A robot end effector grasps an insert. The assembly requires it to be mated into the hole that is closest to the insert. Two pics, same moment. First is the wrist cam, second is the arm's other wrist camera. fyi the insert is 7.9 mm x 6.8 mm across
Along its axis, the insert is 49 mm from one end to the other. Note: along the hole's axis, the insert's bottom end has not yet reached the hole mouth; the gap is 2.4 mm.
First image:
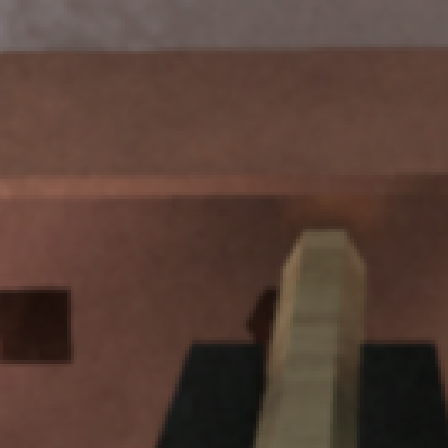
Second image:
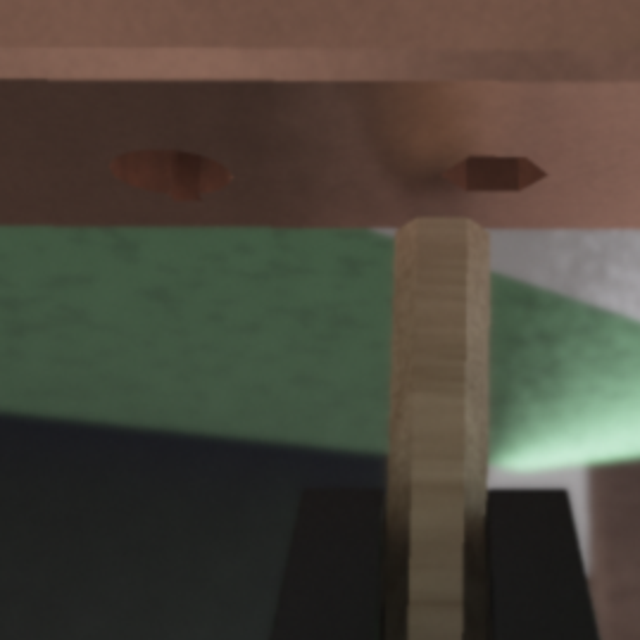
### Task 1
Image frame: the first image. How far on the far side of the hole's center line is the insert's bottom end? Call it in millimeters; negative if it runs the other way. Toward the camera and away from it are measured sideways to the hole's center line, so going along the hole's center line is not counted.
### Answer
-7.2

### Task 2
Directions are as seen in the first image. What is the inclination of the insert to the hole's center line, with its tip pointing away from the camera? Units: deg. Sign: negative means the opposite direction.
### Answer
0

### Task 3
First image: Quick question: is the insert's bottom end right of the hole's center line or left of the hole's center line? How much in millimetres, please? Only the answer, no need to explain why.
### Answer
2.8 mm right
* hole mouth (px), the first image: (287, 324)
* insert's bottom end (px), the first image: (325, 266)
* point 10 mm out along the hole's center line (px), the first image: (278, 373)
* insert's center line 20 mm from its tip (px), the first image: (315, 365)
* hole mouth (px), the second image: (494, 174)
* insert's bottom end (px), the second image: (442, 231)
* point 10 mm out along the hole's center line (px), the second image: (495, 299)
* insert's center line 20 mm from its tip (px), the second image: (438, 473)
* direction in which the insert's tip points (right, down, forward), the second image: [0.02, -0.97, 0.24]
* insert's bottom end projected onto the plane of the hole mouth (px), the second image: (442, 204)
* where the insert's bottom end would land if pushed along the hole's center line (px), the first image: (326, 256)

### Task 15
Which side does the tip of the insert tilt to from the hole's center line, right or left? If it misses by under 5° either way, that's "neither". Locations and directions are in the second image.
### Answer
neither
